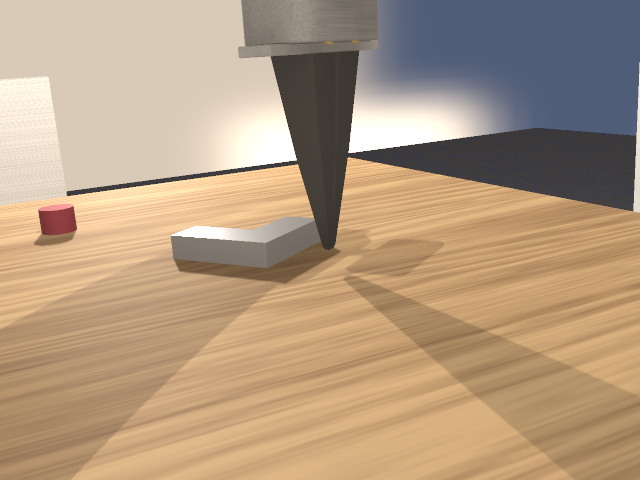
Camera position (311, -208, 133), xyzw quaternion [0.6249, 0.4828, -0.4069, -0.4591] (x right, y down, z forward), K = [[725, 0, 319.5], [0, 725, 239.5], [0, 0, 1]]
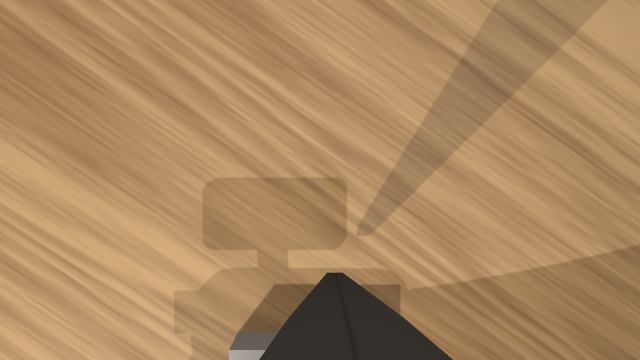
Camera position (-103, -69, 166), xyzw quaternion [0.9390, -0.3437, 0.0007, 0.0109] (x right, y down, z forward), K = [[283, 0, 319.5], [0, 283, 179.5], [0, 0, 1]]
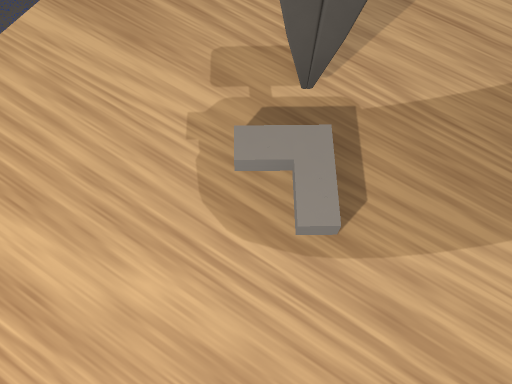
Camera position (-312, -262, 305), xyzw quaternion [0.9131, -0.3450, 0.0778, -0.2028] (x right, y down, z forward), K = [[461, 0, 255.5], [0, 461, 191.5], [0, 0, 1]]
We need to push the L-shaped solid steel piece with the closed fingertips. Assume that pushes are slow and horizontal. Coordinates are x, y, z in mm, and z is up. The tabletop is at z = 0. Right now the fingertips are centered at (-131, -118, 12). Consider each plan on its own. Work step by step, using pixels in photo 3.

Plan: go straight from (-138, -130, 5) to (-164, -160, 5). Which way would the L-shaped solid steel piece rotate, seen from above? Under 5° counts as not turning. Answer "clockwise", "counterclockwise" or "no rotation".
Center of mass: (295, 167)
Path: (310, 106) to (313, 150)
Looking along the push, its line passes 14 mm left of the center of mass.
Pushing on the left turns it clockwise.
Answer: clockwise

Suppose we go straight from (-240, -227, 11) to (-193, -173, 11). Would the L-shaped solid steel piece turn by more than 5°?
Center of mass: (295, 167)
Path: (303, 280) to (297, 181)
The line of the push goes through the center of mass.
That leaves almost no lever to turn it.
Answer: No.
